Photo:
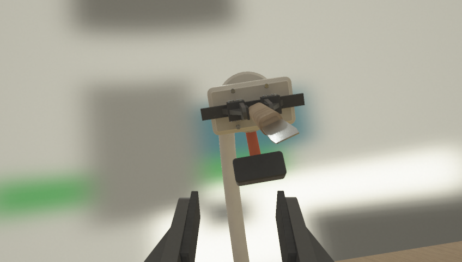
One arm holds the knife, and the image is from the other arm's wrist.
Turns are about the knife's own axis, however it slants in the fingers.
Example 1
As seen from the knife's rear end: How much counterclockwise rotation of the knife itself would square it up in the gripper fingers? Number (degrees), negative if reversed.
+16.9
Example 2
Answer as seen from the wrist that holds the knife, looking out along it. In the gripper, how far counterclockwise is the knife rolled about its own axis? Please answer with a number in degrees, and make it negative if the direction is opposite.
-16.9
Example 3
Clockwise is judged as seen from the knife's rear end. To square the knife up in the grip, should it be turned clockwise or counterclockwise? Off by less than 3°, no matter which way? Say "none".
counterclockwise
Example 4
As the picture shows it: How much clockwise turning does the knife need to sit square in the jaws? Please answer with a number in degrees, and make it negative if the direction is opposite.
+16.9
